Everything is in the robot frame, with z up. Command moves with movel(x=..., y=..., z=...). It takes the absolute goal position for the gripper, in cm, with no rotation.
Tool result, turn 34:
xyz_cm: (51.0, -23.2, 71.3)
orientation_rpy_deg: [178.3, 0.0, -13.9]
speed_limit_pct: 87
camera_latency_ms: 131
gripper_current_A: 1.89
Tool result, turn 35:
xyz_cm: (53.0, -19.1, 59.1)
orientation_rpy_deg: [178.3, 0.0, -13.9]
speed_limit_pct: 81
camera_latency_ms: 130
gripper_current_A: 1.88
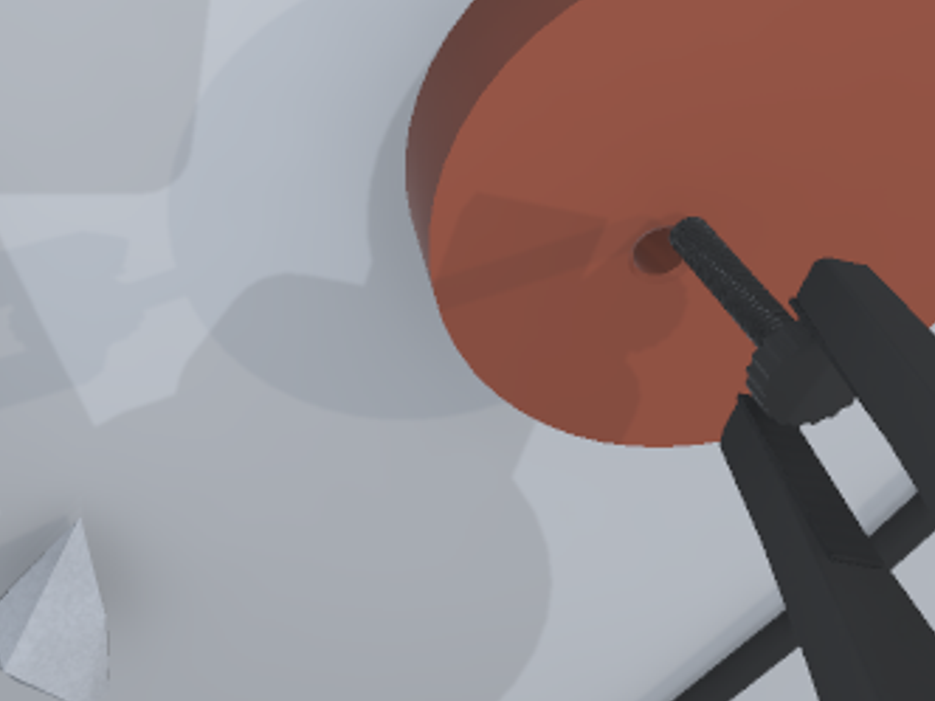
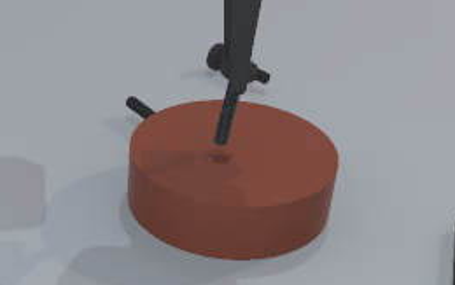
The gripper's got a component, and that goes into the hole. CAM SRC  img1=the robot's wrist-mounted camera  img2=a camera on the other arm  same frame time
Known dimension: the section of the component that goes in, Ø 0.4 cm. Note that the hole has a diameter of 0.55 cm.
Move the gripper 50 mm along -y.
movel(x=53.0, y=-24.1, z=59.1)

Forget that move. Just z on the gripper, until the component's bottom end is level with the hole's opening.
movel(x=53.0, y=-19.1, z=58.9)
